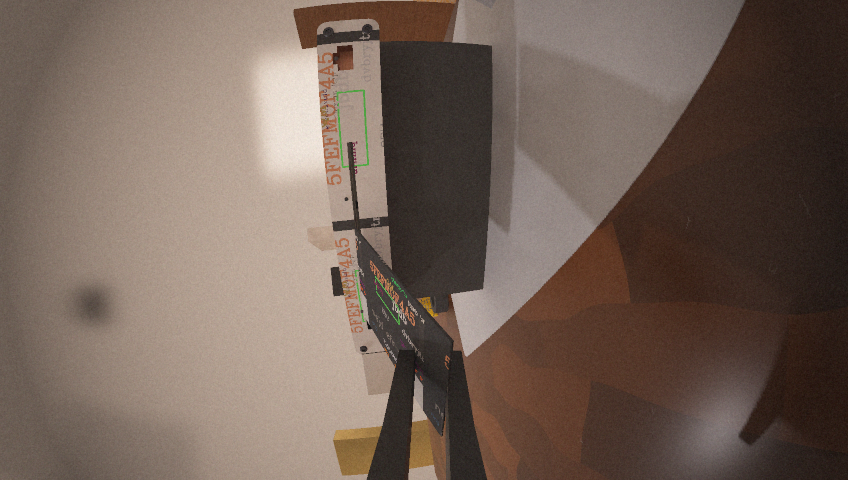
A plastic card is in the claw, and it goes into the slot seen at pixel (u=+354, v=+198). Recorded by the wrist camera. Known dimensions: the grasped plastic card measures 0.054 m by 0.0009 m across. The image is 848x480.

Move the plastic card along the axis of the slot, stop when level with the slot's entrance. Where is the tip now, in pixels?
(359, 268)
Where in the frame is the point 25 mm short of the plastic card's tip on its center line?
(376, 300)
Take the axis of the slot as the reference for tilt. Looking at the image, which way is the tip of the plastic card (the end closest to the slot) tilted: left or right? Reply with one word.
left
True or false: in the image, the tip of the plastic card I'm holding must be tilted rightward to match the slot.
True
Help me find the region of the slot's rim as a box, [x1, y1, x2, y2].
[346, 141, 362, 249]
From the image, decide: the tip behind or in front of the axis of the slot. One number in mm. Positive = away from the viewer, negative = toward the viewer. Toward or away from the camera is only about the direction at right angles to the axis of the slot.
39.3
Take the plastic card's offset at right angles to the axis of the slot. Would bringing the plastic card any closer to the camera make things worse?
No
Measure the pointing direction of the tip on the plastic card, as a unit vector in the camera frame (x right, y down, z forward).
[-0.47, -0.39, 0.79]
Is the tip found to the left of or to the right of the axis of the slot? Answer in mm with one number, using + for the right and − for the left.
3.4
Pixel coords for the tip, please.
(359, 274)
